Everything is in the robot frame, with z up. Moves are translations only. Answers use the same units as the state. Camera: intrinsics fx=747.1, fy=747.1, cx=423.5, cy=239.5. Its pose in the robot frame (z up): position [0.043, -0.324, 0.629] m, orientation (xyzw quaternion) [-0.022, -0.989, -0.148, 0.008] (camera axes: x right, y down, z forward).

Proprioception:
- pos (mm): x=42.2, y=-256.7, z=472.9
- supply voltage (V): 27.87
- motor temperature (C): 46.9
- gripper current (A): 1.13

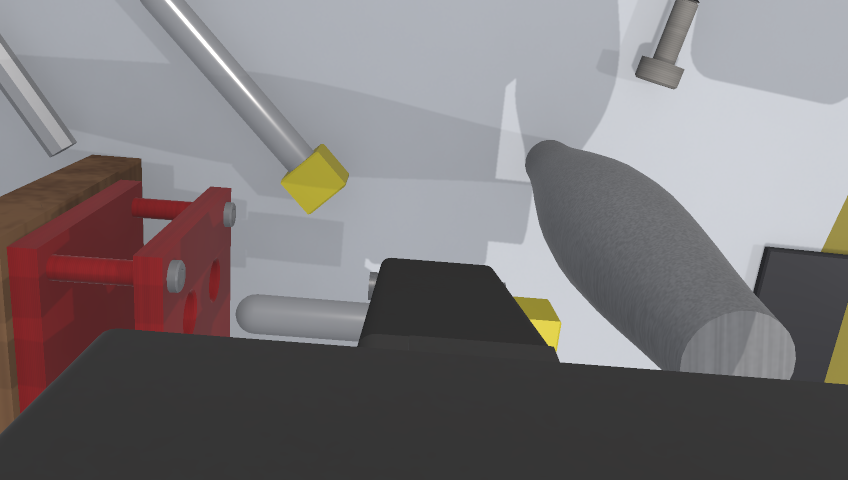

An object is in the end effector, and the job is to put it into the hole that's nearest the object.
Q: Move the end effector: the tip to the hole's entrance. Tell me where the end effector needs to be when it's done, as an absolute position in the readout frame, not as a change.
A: x=51.3, y=-257.9, z=475.8
